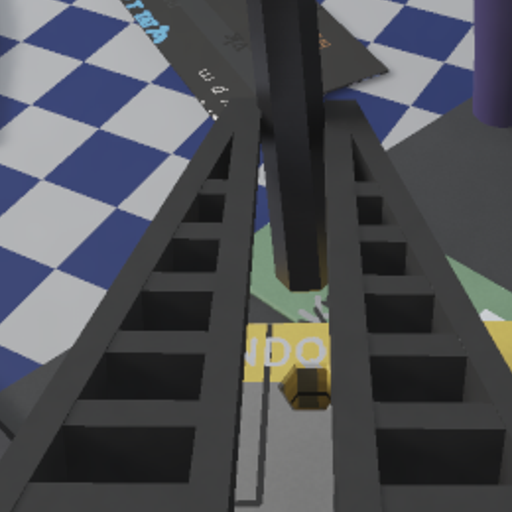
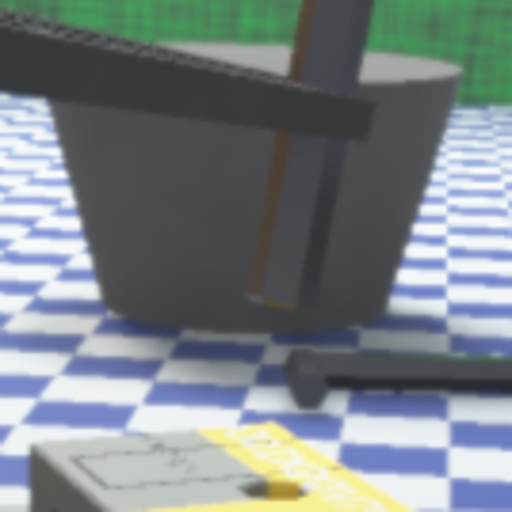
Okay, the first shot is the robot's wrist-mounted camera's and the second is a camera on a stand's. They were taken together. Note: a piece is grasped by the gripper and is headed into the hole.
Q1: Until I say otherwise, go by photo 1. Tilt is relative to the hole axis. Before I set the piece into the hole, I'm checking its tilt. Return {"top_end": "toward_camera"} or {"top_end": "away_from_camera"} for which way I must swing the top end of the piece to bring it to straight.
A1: {"top_end": "toward_camera"}
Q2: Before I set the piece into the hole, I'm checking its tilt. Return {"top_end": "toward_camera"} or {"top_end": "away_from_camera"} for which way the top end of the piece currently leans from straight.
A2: {"top_end": "away_from_camera"}
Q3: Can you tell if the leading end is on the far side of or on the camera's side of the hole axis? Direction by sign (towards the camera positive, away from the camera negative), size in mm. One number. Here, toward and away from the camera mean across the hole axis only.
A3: 0
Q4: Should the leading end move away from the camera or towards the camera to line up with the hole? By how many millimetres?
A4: 0 mm
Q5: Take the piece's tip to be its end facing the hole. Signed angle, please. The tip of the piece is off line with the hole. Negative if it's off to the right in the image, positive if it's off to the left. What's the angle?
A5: -2°
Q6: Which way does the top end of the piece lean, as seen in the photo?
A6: Left
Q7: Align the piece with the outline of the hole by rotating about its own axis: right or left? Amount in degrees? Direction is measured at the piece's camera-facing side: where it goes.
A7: Left, 1°
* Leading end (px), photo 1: (306, 278)
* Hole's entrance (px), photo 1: (310, 386)
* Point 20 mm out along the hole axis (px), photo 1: (307, 306)
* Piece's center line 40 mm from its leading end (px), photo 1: (285, 42)
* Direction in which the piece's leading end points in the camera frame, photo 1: [0.06, 0.89, 0.45]
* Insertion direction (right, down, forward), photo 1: [0.01, 0.79, 0.61]
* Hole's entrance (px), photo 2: (276, 489)
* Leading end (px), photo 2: (280, 304)
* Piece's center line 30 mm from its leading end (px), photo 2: (322, 83)
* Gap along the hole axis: 27 mm
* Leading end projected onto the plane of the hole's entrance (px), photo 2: (273, 490)
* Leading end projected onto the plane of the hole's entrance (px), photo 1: (310, 388)
